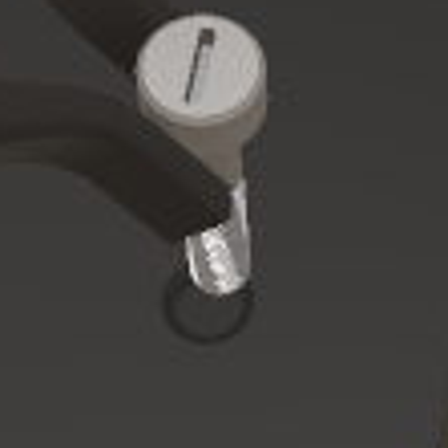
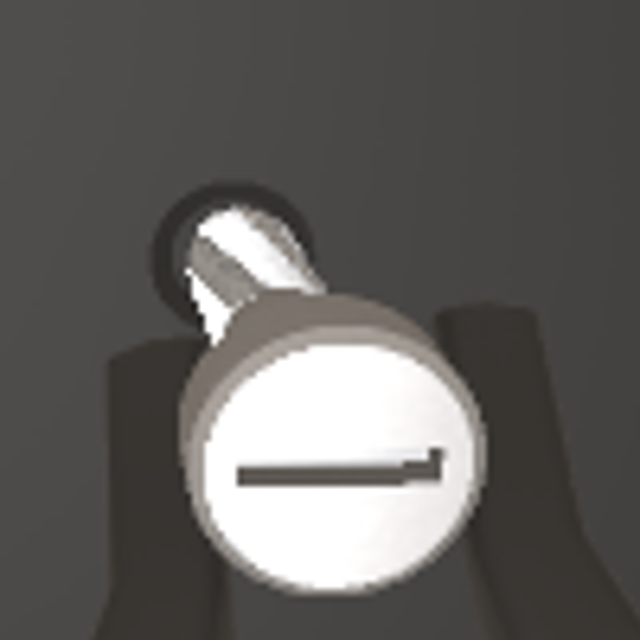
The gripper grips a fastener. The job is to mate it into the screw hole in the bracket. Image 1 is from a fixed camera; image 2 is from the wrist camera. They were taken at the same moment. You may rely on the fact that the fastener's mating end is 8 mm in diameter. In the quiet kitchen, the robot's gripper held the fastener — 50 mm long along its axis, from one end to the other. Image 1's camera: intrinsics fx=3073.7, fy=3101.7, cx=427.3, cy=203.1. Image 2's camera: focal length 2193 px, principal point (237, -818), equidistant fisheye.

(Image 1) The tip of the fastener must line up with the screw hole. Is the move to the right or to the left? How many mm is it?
Left, 2.1 mm
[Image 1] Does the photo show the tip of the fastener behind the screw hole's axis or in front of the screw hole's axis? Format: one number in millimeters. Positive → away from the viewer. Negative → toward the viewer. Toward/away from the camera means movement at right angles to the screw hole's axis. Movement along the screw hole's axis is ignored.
-0.3
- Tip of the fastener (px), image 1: (220, 269)
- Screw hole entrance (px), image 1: (207, 301)
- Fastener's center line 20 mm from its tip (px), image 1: (213, 193)
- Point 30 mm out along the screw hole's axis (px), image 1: (195, 189)
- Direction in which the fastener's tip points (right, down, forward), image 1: [-0.01, 0.49, 0.87]
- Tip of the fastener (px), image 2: (242, 258)
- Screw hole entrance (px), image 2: (233, 259)
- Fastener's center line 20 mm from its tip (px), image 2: (273, 326)
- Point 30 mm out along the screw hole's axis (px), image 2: (278, 360)
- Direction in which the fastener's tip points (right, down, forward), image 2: [-0.10, 0.26, 0.96]
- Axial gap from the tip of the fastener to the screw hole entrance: 9.1 mm
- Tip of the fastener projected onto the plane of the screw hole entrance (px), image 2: (230, 233)
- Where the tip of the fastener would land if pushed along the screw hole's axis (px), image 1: (223, 302)
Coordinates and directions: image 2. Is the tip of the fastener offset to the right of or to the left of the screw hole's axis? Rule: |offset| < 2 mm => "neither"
neither
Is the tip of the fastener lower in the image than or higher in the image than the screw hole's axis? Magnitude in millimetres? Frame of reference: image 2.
Higher, 2.1 mm
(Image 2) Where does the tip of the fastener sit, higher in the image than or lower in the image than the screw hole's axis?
Higher
